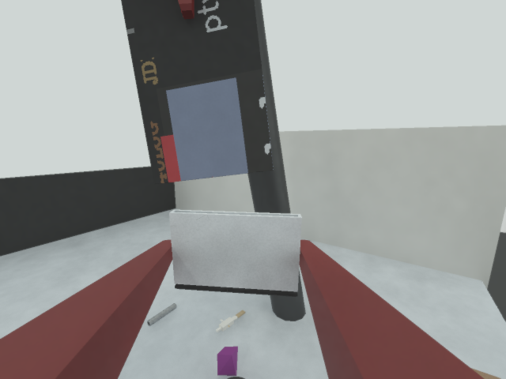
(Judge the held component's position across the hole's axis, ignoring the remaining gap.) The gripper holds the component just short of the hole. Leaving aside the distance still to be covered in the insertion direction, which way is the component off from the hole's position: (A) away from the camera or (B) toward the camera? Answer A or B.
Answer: A
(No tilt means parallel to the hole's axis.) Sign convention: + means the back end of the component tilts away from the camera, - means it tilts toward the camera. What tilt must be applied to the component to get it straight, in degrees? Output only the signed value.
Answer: -6
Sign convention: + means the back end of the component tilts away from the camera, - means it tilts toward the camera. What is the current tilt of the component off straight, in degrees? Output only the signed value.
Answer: +6
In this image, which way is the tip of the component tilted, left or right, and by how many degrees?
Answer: Right, 7 degrees
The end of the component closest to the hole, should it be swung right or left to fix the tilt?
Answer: It should be swung left.
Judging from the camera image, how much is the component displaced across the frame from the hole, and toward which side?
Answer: 10 mm toward the left
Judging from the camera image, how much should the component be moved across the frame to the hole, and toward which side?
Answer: 10 mm toward the right
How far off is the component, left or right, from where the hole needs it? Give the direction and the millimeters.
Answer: 10 mm left
